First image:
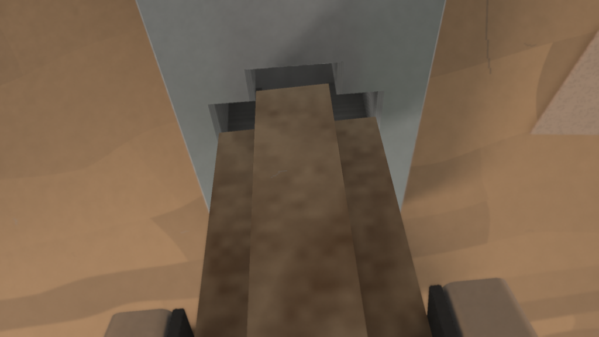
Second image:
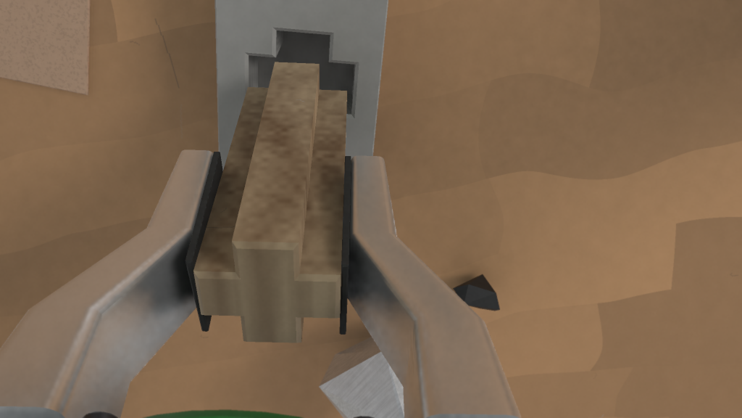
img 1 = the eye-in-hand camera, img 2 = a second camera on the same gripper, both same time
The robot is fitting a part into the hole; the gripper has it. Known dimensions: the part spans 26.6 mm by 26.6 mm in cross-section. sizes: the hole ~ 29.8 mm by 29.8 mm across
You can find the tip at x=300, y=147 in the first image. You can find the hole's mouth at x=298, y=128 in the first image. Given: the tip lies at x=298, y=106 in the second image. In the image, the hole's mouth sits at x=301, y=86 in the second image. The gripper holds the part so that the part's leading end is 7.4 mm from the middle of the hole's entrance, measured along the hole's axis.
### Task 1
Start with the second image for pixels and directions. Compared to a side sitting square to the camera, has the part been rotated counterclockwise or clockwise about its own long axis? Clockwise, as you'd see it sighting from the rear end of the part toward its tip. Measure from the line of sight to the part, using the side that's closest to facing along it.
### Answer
counterclockwise

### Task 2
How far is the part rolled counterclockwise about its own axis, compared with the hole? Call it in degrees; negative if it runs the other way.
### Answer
3

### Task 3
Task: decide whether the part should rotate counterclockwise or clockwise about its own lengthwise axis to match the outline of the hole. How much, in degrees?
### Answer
clockwise, 3°

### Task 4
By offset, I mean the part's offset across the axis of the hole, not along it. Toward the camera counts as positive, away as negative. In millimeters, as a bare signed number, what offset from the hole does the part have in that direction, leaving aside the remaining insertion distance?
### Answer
-3.2

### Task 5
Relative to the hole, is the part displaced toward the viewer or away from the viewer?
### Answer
Away from the viewer

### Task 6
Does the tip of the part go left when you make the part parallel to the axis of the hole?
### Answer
no

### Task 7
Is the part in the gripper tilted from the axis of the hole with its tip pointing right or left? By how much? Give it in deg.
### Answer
left, 3°

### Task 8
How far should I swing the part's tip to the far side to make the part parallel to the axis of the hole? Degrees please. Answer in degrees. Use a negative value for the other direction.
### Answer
10

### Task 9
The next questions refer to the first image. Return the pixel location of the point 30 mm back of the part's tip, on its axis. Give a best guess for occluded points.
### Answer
x=309, y=290

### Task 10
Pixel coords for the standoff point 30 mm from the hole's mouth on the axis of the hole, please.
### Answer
x=310, y=271

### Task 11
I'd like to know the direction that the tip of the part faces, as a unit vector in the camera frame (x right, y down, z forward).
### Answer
[-0.04, -0.67, 0.74]

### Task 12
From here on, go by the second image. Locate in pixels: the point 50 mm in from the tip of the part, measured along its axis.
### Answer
x=280, y=222

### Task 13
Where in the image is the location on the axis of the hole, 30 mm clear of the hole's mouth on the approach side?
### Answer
x=291, y=123

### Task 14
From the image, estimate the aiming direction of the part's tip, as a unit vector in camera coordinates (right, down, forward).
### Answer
[-0.01, -0.62, 0.78]

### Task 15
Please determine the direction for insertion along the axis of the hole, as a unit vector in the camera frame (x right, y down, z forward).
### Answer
[-0.02, -0.47, 0.88]

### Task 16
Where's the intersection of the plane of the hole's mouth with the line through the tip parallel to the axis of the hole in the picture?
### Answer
x=300, y=97

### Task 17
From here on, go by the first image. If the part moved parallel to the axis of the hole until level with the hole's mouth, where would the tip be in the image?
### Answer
x=297, y=116

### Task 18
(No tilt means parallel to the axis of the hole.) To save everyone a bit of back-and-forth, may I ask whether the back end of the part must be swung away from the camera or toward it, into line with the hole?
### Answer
Away

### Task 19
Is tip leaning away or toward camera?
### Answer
away
